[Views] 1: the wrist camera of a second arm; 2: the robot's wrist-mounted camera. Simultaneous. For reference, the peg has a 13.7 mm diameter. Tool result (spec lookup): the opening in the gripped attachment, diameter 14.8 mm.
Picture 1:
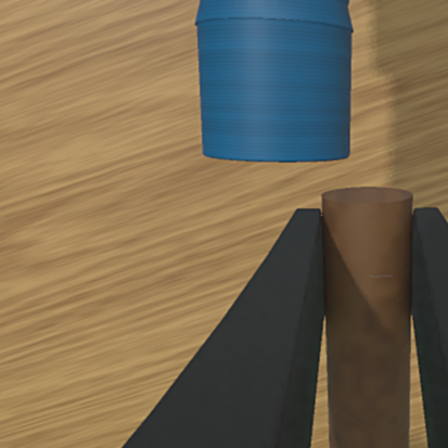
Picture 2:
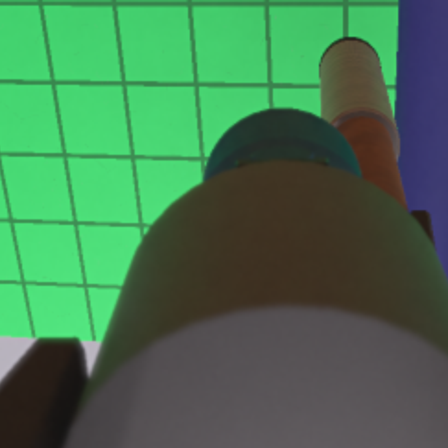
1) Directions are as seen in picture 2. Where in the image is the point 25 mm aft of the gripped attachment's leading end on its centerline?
[284, 242]

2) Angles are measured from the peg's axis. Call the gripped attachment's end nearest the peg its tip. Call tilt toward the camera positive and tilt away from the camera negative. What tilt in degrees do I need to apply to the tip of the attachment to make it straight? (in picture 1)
-2°

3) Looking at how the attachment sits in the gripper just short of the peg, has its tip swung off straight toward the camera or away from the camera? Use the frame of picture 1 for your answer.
Its tip has swung 2° toward the camera.

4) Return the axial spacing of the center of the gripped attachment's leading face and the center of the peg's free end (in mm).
4

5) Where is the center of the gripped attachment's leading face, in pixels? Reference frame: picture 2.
[282, 188]

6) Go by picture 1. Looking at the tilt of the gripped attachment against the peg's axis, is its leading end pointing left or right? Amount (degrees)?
2 deg left

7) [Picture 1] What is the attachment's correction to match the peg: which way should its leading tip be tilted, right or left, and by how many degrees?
Right, 2 degrees

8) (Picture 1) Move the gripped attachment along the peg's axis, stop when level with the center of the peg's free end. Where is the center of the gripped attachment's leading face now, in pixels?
[278, 180]

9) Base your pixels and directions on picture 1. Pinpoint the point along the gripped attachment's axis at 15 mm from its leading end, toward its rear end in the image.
[276, 61]

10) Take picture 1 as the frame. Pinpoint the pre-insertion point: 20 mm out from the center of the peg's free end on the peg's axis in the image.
[366, 52]

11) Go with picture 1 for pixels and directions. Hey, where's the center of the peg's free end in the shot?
[367, 194]

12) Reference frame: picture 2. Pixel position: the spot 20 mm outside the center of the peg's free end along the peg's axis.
[384, 310]

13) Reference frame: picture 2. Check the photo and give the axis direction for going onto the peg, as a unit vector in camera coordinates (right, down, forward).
[0.01, -0.53, 0.85]

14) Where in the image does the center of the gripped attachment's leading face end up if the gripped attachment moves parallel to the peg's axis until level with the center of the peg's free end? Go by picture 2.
[283, 180]

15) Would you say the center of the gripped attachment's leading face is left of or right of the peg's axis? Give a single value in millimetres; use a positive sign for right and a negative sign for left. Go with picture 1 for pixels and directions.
-14

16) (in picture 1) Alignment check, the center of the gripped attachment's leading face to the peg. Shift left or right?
Right

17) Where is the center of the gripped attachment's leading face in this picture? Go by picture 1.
[277, 155]

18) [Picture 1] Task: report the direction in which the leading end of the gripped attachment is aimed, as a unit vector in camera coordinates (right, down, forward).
[-0.03, 0.97, 0.25]

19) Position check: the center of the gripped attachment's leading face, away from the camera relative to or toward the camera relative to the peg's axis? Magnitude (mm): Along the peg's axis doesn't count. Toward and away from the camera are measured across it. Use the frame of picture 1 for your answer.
15 mm away

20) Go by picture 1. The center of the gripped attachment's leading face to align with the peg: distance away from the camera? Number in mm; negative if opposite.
-15

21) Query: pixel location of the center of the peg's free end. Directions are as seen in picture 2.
[377, 259]
